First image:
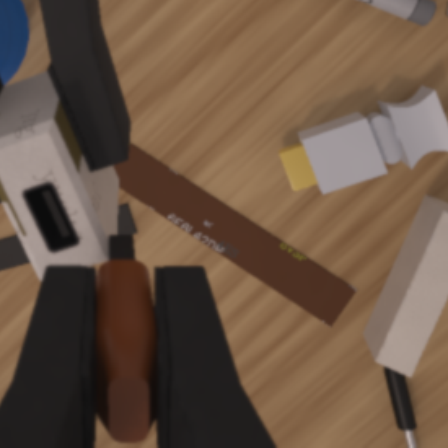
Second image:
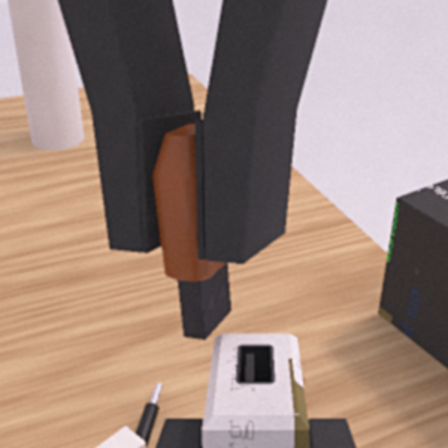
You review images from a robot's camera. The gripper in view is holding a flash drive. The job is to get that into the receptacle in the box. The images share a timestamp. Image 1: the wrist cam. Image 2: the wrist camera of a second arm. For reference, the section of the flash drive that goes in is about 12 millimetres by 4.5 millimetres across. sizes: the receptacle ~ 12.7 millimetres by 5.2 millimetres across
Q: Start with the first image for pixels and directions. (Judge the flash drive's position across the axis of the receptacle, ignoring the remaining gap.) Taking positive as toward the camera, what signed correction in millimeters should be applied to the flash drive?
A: +7 mm
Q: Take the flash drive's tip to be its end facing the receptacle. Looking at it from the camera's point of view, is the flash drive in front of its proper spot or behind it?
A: behind
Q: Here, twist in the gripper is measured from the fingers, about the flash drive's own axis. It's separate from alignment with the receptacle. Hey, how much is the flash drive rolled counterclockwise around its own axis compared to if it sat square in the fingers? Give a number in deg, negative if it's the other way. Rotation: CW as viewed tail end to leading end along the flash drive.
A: 0
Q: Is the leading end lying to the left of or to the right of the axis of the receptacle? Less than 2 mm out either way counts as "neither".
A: Right
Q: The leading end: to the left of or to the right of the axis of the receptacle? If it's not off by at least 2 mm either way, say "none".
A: Right
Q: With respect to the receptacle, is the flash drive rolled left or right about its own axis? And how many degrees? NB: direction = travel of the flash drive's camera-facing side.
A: Right, 21°
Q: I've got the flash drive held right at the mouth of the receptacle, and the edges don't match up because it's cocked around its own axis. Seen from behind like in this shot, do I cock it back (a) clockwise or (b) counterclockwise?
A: b
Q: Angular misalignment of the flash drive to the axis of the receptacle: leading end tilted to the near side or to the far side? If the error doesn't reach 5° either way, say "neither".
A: neither
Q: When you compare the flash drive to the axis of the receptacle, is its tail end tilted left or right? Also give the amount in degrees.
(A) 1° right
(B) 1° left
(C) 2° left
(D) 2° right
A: D
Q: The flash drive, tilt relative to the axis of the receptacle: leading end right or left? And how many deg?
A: Left, 2°
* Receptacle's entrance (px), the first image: x=51, y=217
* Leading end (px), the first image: x=121, y=264
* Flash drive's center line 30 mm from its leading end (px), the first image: x=127, y=380
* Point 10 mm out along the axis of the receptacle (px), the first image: x=44, y=249
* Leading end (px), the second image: x=208, y=324
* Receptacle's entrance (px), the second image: x=255, y=363
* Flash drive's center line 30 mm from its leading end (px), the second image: x=193, y=163
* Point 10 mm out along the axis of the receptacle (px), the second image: x=255, y=307
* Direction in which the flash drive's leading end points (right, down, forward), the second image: [0.06, 0.94, 0.33]
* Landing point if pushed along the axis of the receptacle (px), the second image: x=208, y=330
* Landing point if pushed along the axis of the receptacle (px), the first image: x=121, y=260
